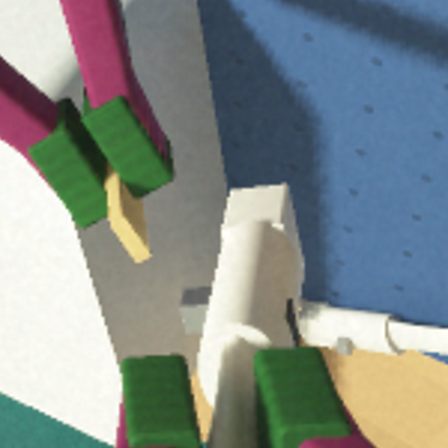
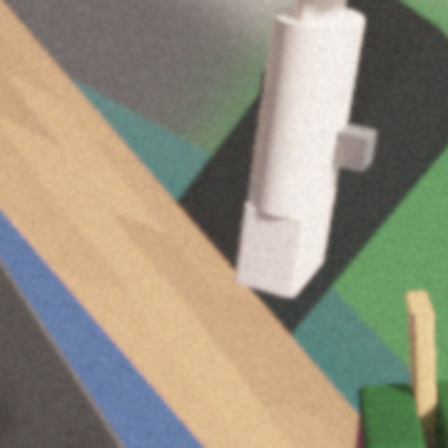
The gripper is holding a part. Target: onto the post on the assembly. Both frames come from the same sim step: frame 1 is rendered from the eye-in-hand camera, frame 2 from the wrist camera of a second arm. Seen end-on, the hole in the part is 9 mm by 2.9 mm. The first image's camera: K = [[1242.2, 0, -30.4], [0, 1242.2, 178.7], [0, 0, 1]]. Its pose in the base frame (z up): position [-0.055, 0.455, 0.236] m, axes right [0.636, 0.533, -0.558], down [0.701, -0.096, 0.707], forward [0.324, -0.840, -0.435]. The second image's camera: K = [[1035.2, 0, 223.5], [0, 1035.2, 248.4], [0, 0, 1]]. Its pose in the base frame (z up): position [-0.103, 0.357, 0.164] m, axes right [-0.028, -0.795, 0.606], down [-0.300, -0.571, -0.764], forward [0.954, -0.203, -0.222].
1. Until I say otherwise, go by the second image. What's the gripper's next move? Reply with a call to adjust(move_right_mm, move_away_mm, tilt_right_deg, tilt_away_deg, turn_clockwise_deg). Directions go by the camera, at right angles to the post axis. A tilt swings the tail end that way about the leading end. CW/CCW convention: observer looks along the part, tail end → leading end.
adjust(19.8, -7.3, -12, 5, -18)
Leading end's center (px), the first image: (267, 228)
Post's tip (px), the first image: (130, 239)
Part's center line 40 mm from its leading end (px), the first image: (242, 387)
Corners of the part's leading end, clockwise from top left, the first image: (229, 189), (288, 182), (304, 266), (247, 271)
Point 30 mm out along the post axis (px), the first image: (143, 349)
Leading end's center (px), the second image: (279, 272)
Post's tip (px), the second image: (419, 302)
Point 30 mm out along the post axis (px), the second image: (412, 89)
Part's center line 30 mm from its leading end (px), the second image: (310, 75)
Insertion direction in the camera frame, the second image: [0.09, 0.95, 0.30]
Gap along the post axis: 3.1 mm
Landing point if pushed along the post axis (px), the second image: (281, 291)
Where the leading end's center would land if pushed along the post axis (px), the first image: (264, 218)
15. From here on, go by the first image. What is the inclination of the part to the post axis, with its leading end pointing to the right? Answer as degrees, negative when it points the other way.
13
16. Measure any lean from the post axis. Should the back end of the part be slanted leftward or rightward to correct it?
It should be slanted rightward.
